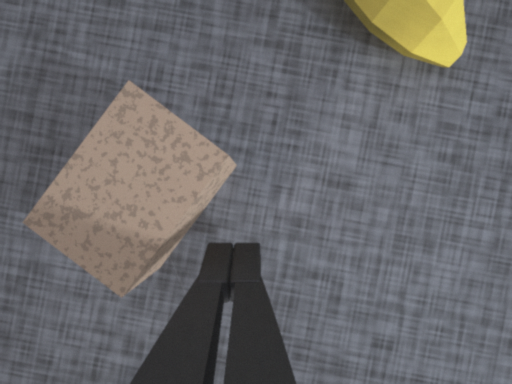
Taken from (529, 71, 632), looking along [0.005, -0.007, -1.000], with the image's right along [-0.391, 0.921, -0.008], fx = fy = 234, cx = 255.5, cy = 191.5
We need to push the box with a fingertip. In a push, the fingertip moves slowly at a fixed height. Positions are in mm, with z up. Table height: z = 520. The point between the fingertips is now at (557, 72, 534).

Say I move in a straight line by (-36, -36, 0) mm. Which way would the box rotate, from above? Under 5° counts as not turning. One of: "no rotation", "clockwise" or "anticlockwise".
anticlockwise

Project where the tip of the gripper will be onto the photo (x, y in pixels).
(189, 141)

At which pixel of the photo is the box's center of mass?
(146, 189)

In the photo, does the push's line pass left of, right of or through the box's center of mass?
Right of it
